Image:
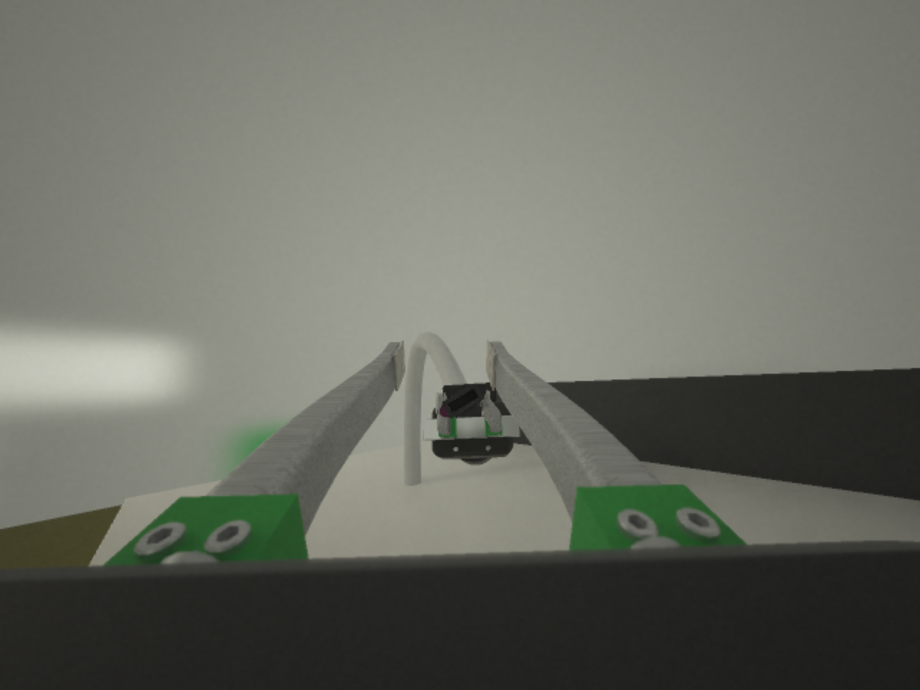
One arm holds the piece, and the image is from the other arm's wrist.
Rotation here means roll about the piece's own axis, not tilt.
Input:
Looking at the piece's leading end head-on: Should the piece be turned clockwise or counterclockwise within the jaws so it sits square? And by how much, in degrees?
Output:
27° clockwise
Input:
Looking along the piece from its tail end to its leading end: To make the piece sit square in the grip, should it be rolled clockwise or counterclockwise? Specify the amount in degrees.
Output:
27° counterclockwise
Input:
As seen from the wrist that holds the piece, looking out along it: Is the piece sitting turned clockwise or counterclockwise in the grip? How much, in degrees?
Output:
27° clockwise
